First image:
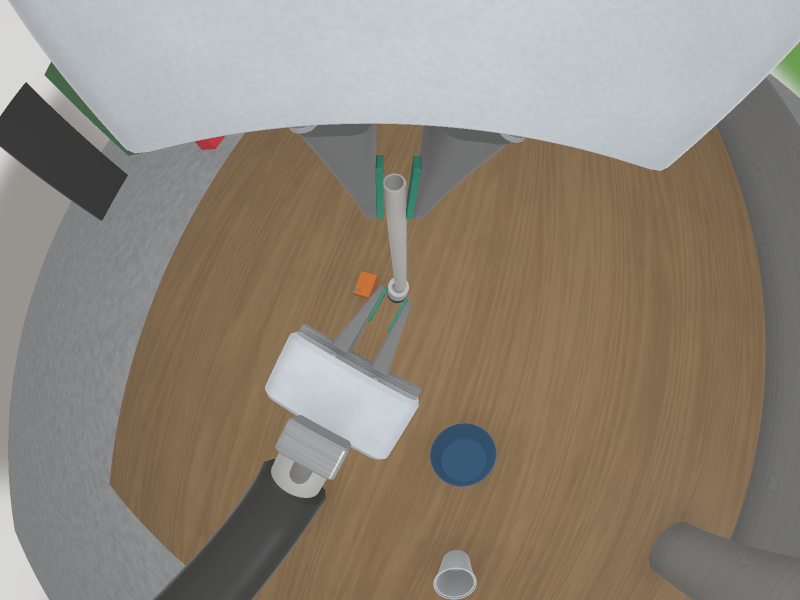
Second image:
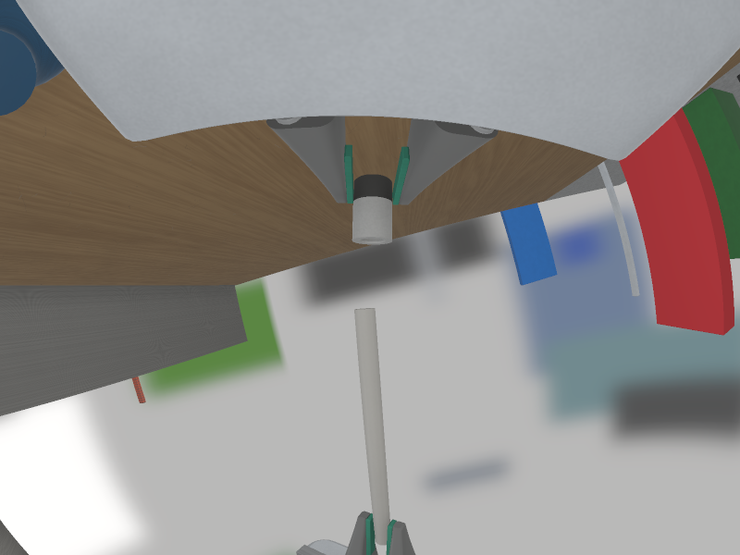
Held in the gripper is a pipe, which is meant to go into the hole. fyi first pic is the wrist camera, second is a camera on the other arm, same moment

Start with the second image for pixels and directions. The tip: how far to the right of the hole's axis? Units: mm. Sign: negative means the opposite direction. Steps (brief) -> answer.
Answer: Tip at [364, 308], hole at [372, 241]
Gap along the axis ≈ 24.8 mm
Pushed straight in, it lands at [365, 238]
Its miss has a component of 6.4 px left
Scale that way ≈ 2.76 px/mm
Offset = 6.4 / 2.76 = 2.3 mm
So: -2.3
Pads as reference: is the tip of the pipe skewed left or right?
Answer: left
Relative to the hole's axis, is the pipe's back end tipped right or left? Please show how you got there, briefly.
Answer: Tip at [364, 308]
50 mm back along its center line: [374, 438]
If it were straight, that would be at [363, 439]
The difference has a component of 11.8 px right
At about 2.66 px/mm, that's 11.8 / 2.66 = 4.4 mm
Its back end leans asin(4.4 / 50) = 5° that way, so its tip points left
So: right
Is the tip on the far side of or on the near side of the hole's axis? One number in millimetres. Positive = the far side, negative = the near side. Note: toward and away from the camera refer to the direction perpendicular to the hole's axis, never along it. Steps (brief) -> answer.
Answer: The second image: tip at [364, 308], hole at [372, 241]
The first image: tip at [400, 285], hole at [398, 286]
Let g be the gap along the axis, d the offset away from the second image's camera, and s the offset to the right in the second image
s ≈ -2.3 mm
In the second image it looks 23.5 mm out along the axis: 0.98 g + 0.19 d = 23.5
In the first image it looks 1.3 mm out along the axis: 0.24 g + 0.94 d + 0.25 s = 1.3
Solving: g = 24.8 mm, d = -4.3 mm
So: -4.3
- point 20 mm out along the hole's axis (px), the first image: [400, 279]
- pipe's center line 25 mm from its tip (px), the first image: [399, 272]
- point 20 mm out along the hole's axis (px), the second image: [371, 295]
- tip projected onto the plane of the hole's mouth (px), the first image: [398, 293]
